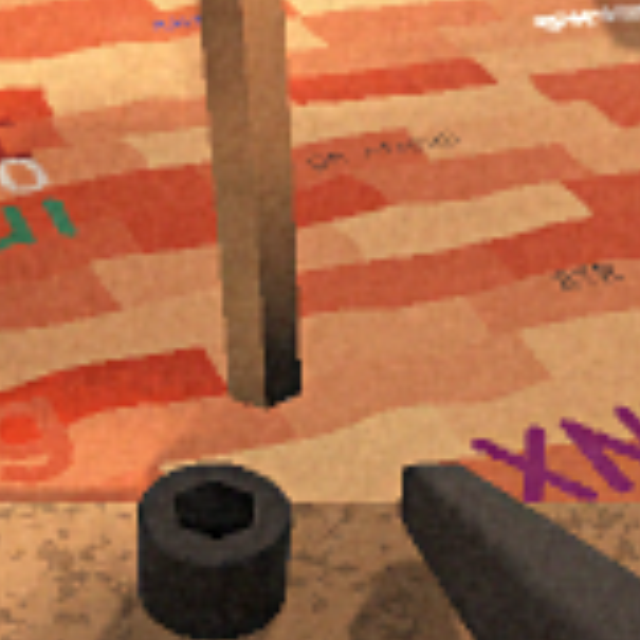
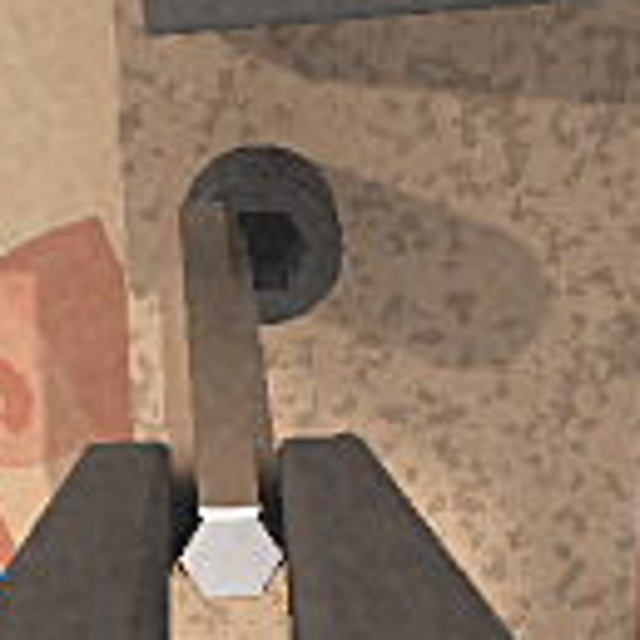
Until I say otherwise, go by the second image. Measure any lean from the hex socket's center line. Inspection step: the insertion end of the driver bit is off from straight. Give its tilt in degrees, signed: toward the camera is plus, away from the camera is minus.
4.8°

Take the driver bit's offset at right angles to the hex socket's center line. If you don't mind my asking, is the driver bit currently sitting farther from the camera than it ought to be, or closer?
closer

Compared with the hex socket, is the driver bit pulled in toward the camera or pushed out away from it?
Pulled in

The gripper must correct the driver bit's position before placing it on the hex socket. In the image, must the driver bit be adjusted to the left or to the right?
To the right

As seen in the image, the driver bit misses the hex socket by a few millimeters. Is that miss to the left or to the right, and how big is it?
To the left, 5.0 mm

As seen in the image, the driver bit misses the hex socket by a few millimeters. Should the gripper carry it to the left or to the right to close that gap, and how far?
To the right, 5.0 mm
